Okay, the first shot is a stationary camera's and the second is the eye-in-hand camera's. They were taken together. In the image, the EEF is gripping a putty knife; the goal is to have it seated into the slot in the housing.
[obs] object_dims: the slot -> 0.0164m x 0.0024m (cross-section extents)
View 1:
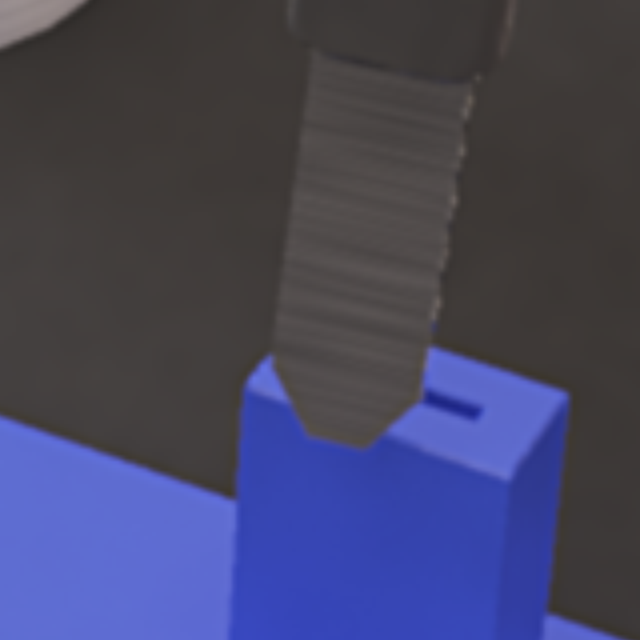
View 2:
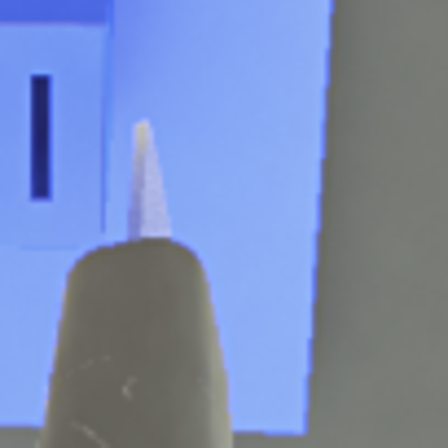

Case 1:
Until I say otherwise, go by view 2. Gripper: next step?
Swing the putty knife's tail end 3 deg to the far side, pivoting on its leading end. Twist it 12 deg clockwise, as seen from its tail end. Move the putty knife 14.1 mm left and 0.7 mm to the near side. Then slide it straight in.
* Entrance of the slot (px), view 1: (406, 388)
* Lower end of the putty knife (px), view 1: (337, 441)
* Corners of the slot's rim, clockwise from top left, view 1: (339, 357), (485, 407), (475, 420), (329, 369)
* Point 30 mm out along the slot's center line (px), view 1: (427, 152)
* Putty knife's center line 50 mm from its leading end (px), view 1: (396, 38)
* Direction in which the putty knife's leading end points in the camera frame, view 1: [-0.08, 0.84, 0.53]
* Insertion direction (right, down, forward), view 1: [-0.02, 0.85, 0.52]
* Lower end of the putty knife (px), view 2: (155, 161)
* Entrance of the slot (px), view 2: (40, 138)
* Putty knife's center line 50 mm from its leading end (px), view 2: (147, 335)
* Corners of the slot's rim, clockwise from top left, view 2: (30, 75), (51, 75), (50, 200), (30, 200)
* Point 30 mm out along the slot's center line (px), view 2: (23, 242)
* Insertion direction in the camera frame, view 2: [0.03, -0.35, 0.94]
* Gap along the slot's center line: 2.4 mm
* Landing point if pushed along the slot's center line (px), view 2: (155, 153)
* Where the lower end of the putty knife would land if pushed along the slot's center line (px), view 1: (335, 459)
